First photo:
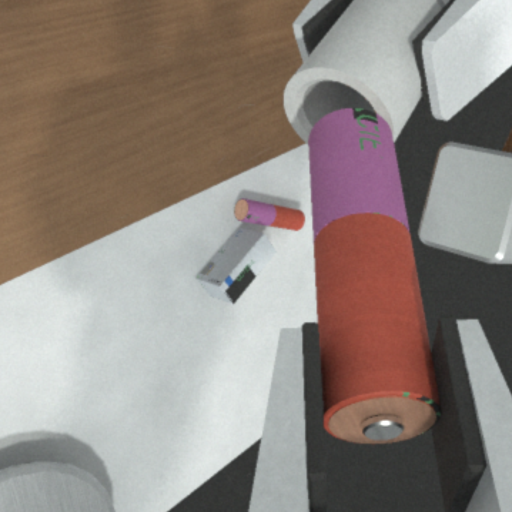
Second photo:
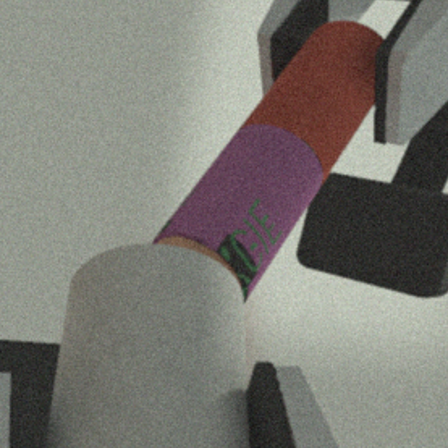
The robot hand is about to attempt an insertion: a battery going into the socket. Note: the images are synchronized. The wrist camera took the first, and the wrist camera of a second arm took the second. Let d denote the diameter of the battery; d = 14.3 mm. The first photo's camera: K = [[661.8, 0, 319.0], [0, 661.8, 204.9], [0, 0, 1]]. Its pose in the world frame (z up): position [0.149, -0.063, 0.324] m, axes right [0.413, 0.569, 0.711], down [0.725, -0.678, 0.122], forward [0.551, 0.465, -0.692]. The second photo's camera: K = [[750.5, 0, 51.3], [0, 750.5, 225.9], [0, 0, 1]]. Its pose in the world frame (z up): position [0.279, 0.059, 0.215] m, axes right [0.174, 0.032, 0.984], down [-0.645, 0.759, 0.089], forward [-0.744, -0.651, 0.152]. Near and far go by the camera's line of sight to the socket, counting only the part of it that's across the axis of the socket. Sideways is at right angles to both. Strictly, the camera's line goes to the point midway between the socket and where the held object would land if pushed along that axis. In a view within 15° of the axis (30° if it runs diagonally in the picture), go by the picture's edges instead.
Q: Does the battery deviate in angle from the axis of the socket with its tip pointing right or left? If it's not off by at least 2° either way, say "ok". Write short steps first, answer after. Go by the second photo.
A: Tip at (196, 273)
50 mm back along its center line: (349, 58)
If it were straight, that would be at (199, 52)
The difference has a component of 146.3 px right
At about 6.14 px/mm, that's 146.3 / 6.14 = 23.8 mm
Its rear end leans asin(23.8 / 50) = 28° that way, so its tip points left
=> left

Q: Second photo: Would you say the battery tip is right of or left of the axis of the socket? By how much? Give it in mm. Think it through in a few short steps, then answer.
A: Tip at (196, 273), socket at (154, 300)
Gap along the axis ≈ 5.5 mm
Pushed straight in, it lands at (196, 307)
Its miss has a component of 41.8 px right
Scale that way ≈ 8.04 px/mm
Offset = 41.8 / 8.04 = 5.2 mm
=> right, 5.2 mm

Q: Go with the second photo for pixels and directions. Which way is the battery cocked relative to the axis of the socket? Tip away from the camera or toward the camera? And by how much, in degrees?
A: away, 4°

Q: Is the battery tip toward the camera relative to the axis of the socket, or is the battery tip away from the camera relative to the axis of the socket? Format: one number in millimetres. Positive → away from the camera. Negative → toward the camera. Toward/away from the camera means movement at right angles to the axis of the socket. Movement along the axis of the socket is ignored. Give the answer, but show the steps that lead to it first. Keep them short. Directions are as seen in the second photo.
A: The second photo: tip at (196, 273), socket at (154, 300)
The first photo: tip at (350, 139), socket at (337, 119)
Let g be the gap along the axis, d the offset away from the second photo's camera, and s the offset to the right in the second photo
s ≈ 5.2 mm
In the second photo it looks 4.0 mm out along the axis: 0.8 g - 0.6 d + 0.02 s = 4.0
In the first photo it looks 3.7 mm across the axis (right is positive): -0.58 d + 0.82 s = 3.7
Solving: g = 5.6 mm, d = 1.0 mm
=> +1.0

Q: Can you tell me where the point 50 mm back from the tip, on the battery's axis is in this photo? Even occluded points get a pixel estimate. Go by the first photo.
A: (382, 422)

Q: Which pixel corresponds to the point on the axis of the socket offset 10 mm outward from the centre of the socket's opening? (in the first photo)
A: (312, 155)

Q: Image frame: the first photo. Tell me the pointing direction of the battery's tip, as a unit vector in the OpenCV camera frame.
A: [-0.05, -0.74, 0.67]

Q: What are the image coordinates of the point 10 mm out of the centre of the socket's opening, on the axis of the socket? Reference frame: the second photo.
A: (157, 241)

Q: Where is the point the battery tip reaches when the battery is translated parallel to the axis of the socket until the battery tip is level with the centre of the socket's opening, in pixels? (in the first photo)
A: (363, 119)

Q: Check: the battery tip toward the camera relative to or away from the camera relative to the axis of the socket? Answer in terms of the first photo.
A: toward

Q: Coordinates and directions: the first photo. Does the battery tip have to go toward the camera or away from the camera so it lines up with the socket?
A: away
